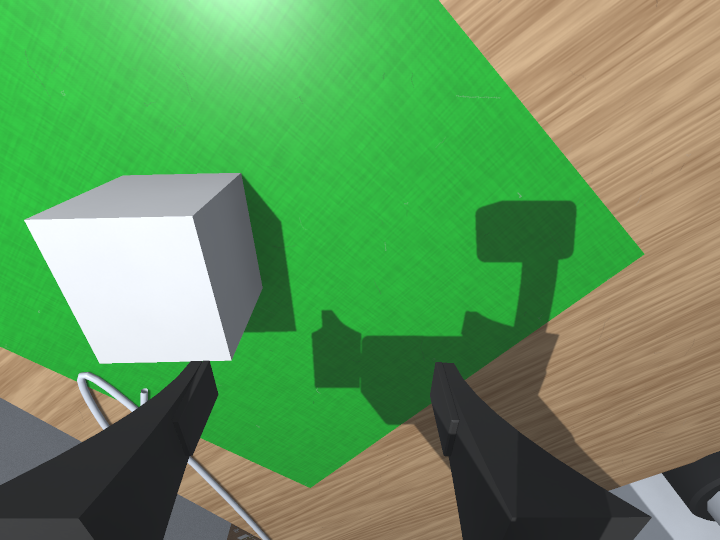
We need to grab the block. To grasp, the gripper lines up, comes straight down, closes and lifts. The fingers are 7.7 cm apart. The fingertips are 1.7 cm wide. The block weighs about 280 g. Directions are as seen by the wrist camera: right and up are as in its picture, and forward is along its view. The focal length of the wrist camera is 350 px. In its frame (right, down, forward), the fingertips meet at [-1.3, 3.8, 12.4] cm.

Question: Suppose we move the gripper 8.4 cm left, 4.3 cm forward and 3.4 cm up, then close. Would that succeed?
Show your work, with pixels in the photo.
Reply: Open fingertips: [75, 278] and [238, 280]
Their height above the table: 4.7 cm
Way in: clear.
The fingers overlap it by 1.8 cm from their tips.
Width at the pads: 6.3 cm
Once gripped, the pads press on it head-on.
Weight: about 280 g
Center of mass: [174, 262], 0.2 cm horizontally from the middle of where it's gripped
The pads can hold that.
Answer: Yes
